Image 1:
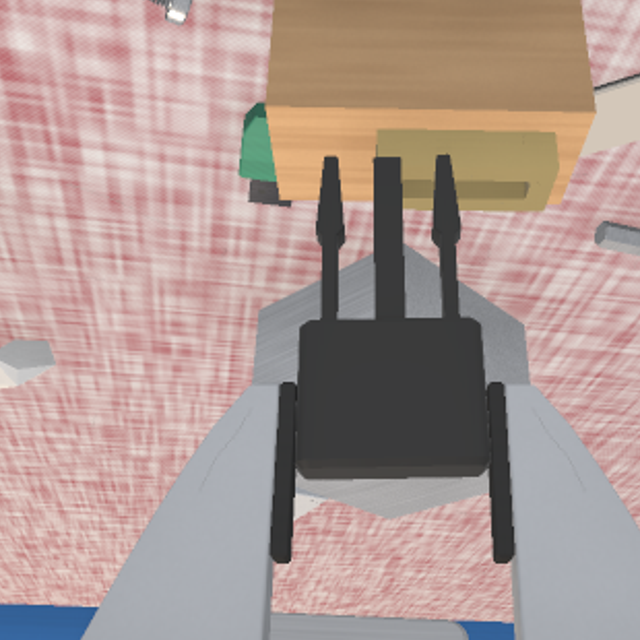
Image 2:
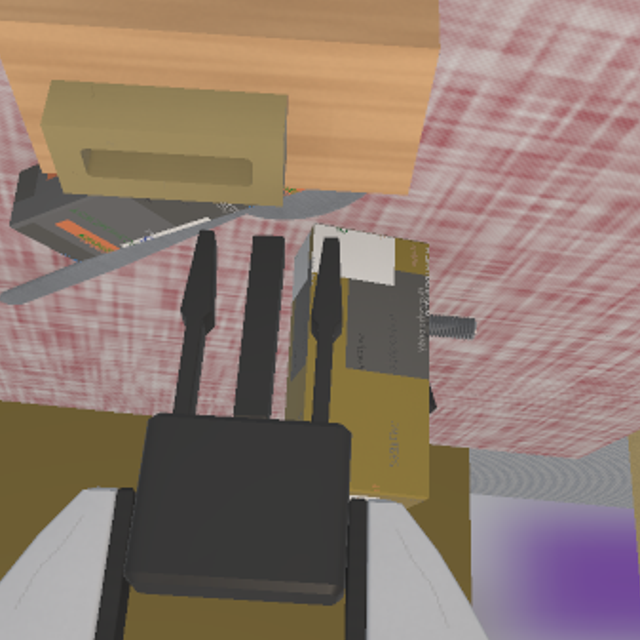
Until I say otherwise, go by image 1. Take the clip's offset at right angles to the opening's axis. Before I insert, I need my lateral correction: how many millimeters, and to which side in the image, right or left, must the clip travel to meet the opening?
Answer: 13 mm, right
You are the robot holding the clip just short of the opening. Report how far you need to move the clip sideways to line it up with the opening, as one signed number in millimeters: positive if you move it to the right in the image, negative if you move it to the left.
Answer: +13 mm
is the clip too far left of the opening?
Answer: yes
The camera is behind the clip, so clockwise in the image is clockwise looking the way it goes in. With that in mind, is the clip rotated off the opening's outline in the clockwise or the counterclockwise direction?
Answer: It's rotated off in the counterclockwise direction.
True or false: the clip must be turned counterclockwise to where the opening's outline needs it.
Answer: False
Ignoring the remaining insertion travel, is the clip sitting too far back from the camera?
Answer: No.
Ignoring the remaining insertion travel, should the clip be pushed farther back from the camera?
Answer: Yes.
